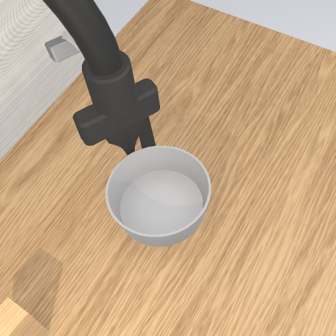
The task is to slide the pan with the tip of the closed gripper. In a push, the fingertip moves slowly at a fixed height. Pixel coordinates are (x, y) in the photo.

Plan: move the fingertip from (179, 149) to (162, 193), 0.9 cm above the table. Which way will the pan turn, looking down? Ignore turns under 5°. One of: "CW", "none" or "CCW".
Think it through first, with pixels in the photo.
In the photo, it goes mostly down.
The center of mass is at (159, 196). Projected to the push's height, it's at (160, 200).
The push's line passes through the center of mass.
Pushing down, through the center of mass, slides it with almost no turn.
Answer: none
